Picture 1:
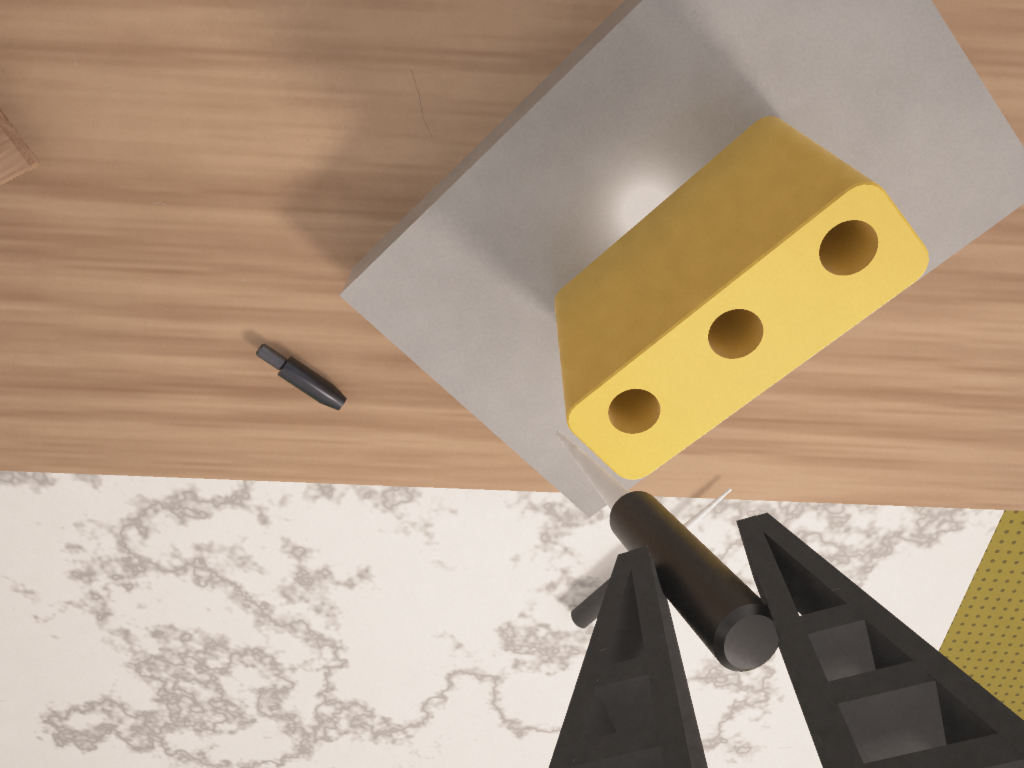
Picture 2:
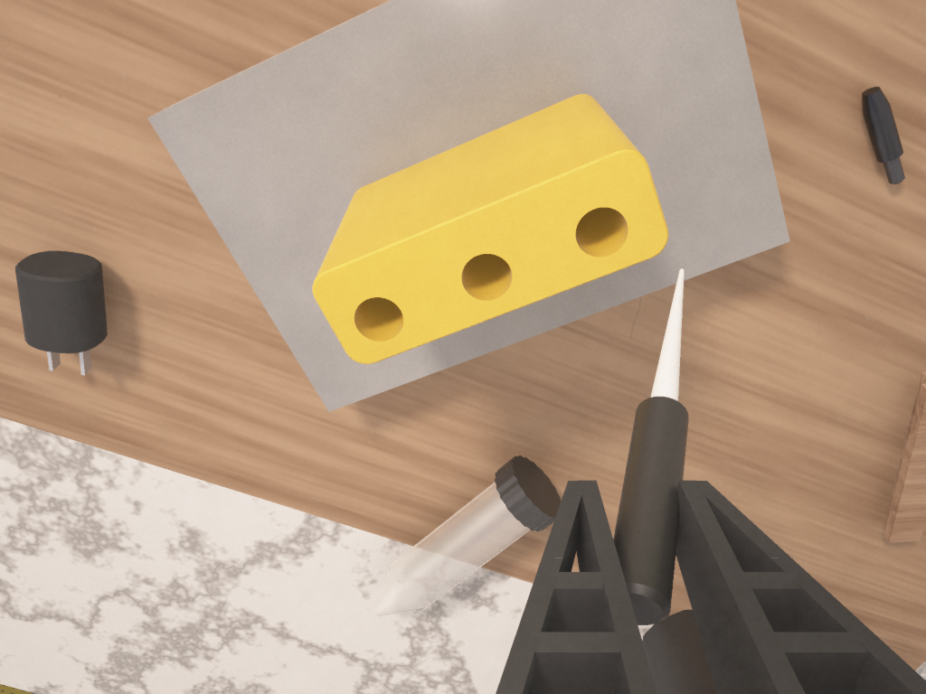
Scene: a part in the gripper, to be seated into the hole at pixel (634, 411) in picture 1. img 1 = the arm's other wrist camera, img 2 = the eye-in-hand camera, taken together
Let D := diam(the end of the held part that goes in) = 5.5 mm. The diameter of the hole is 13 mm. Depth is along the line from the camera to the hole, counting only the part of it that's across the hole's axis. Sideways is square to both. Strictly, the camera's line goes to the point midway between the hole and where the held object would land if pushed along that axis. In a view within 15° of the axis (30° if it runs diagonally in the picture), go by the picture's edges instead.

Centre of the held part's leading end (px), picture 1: [557, 432]
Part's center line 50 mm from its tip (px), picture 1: [630, 511]
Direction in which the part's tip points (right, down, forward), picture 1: [-0.21, -0.23, 0.95]
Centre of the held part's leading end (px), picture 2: [681, 270]
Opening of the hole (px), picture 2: [601, 232]
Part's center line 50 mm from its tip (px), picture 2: [663, 407]
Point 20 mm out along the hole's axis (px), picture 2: [616, 263]
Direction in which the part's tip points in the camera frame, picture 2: [0.29, -0.60, 0.75]
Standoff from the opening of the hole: 9.3 mm
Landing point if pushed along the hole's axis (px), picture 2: [672, 256]
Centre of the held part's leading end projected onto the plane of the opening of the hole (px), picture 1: [555, 412]
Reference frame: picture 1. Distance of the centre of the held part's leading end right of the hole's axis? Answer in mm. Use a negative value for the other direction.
-19.1
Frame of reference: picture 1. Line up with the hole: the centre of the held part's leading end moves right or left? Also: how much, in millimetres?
Right, 19.1 mm
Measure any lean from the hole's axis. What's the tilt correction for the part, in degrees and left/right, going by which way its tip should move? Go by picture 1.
15° right
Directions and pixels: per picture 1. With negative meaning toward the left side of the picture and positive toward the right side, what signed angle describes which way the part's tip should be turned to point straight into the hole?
+15°
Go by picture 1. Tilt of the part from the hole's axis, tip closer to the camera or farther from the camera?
Farther
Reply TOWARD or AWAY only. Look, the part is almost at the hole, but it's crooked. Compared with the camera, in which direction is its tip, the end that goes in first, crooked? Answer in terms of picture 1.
AWAY
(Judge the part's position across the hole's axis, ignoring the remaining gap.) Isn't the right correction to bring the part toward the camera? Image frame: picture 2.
Yes
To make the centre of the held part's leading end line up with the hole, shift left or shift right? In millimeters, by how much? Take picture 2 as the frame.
Left, 11.9 mm
